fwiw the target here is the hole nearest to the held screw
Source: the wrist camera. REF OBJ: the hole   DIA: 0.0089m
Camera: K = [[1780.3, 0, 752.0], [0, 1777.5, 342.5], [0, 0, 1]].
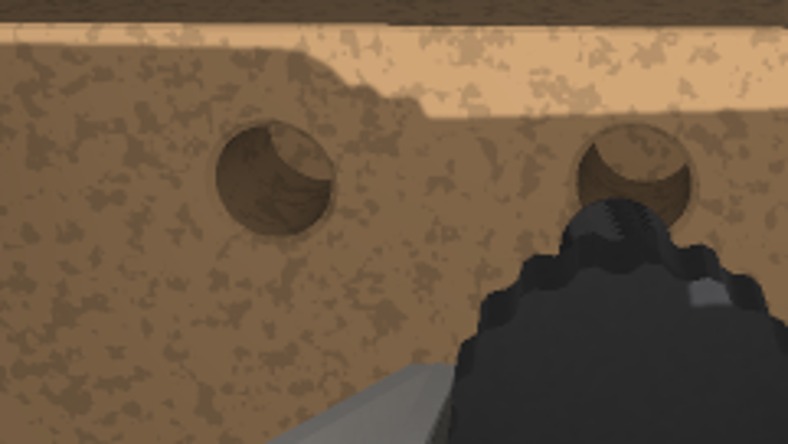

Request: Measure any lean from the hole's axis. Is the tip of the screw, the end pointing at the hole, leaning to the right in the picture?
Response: No
